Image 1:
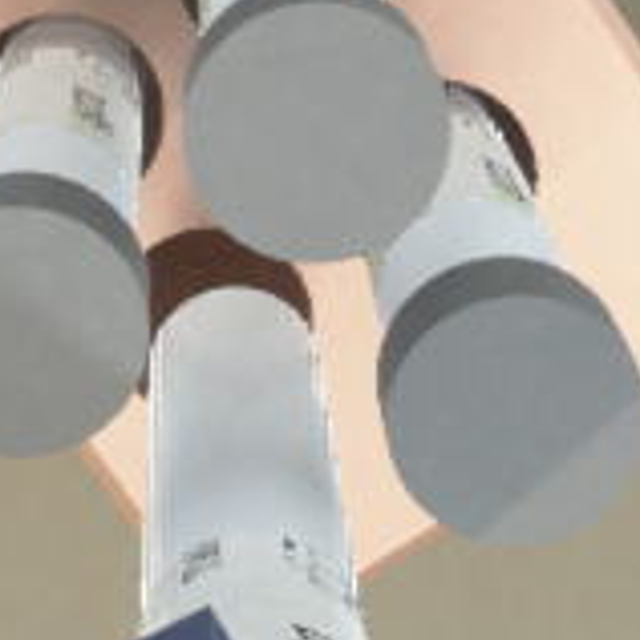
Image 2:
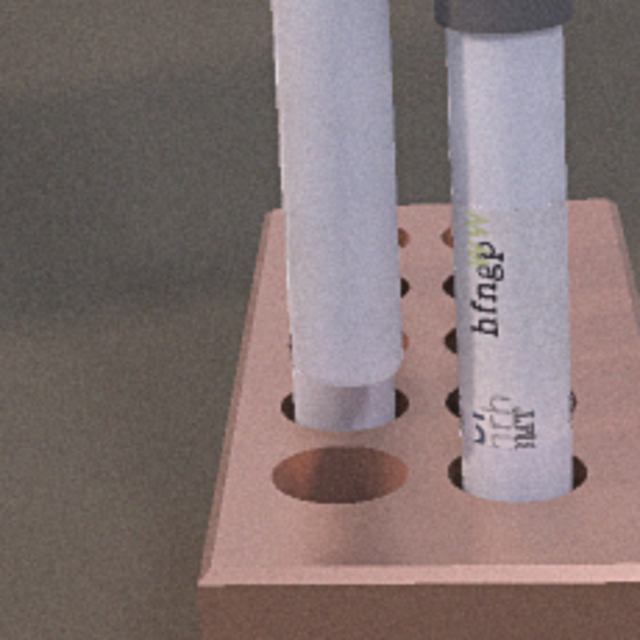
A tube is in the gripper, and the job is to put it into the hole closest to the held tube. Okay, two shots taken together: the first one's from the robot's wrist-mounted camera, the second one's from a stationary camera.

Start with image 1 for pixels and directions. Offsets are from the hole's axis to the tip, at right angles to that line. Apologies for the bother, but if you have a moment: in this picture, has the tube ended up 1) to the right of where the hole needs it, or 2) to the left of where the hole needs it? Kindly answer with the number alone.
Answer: 1
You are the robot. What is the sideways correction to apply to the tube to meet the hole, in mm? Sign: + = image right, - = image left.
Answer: -1.3 mm
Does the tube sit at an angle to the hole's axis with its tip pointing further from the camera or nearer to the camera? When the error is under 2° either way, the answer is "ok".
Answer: ok
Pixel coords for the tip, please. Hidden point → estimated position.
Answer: (234, 365)
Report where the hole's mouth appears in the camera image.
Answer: (211, 326)
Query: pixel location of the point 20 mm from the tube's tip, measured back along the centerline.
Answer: (241, 466)
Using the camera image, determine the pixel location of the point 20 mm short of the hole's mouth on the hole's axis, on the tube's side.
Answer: (214, 417)
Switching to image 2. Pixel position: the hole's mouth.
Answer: (339, 474)
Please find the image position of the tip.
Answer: (348, 367)
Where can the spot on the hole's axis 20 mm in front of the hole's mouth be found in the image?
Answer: (329, 276)
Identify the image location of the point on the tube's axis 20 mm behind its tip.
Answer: (339, 163)
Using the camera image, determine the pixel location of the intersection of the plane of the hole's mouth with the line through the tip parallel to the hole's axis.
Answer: (354, 475)
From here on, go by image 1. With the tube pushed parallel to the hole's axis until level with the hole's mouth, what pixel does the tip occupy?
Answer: (231, 317)
